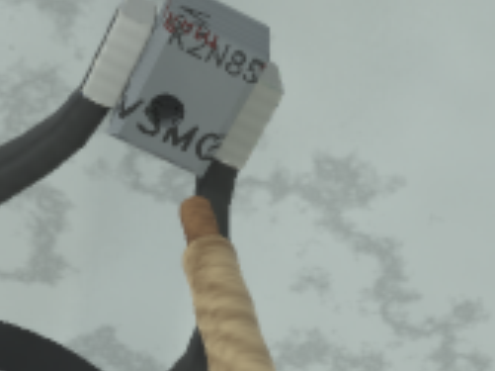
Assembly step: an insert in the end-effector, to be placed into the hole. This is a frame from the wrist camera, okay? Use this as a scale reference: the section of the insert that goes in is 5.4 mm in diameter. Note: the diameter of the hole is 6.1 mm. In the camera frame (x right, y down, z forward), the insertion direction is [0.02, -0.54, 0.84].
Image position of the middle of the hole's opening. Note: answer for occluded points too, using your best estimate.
(166, 111)
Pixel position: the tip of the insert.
(194, 209)
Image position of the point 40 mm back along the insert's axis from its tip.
(240, 364)
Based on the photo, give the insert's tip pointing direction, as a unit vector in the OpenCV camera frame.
[-0.19, -0.52, 0.83]
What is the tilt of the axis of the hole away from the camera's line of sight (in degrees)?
27 degrees
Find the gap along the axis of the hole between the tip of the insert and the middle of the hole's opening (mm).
9.6 mm
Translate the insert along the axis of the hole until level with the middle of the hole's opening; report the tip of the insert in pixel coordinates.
(198, 180)
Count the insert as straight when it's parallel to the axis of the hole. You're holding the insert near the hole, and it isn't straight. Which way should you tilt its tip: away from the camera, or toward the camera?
toward
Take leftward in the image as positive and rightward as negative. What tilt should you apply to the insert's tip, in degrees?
-12°
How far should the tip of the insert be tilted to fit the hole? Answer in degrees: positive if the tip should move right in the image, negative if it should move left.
+12°
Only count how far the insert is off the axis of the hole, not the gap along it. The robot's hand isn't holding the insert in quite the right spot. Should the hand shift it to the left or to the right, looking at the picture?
It should shift it to the left.
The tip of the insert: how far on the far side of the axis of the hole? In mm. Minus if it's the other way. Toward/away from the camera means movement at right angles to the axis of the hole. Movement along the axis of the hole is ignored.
11.9
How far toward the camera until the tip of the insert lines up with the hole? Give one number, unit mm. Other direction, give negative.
11.9
